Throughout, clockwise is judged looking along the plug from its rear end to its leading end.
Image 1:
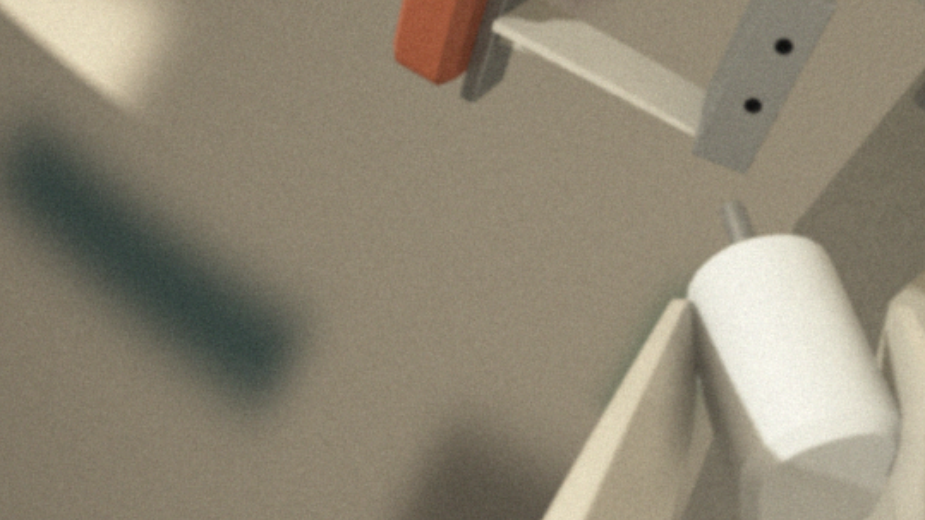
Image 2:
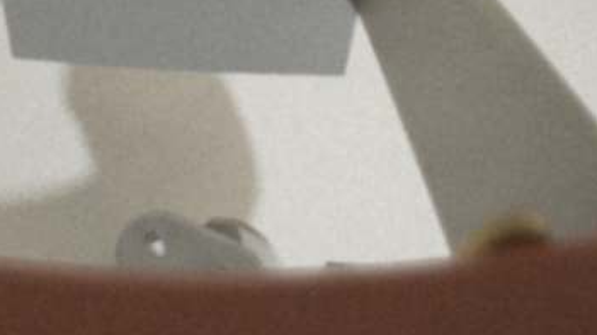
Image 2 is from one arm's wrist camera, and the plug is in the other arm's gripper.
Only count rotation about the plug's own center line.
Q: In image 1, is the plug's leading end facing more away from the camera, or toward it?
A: Away

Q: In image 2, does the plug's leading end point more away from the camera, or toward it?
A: Toward
